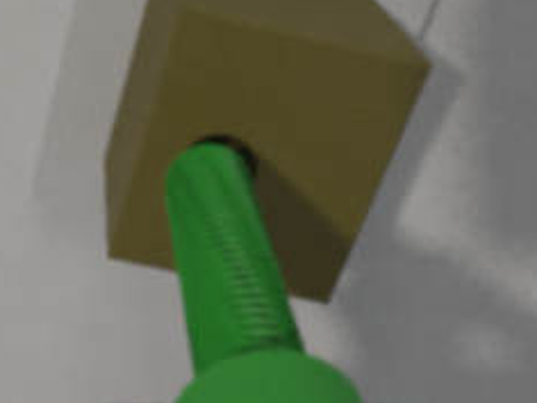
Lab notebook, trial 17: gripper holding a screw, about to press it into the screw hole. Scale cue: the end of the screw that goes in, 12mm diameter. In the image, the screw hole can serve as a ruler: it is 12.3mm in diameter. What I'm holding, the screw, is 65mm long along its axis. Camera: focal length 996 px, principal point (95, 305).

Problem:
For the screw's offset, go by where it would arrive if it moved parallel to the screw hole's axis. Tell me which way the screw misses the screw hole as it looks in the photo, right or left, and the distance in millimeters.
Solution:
Left, 1.9 millimeters

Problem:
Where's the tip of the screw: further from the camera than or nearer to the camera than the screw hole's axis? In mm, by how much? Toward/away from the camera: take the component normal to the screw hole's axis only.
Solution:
Nearer, 4.3 mm

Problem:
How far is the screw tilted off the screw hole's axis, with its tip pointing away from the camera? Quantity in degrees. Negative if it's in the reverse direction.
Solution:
0.0

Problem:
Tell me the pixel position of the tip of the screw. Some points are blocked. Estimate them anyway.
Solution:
(206, 181)

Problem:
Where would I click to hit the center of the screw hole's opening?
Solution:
(217, 172)

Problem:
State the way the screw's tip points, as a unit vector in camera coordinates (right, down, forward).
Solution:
[-0.01, -0.53, 0.85]

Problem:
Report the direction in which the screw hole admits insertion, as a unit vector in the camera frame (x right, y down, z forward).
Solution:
[-0.01, -0.53, 0.85]

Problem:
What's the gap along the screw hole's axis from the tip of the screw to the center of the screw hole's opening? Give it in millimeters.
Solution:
11.0 mm

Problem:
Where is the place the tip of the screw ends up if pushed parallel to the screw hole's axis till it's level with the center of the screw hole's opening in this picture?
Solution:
(198, 150)
